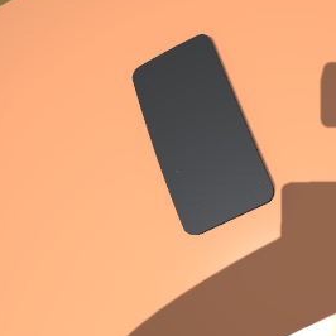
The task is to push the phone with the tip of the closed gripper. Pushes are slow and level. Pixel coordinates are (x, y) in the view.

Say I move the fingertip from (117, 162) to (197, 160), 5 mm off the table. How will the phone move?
It slides, and turns counterclockwise by about 25° (seen from above).
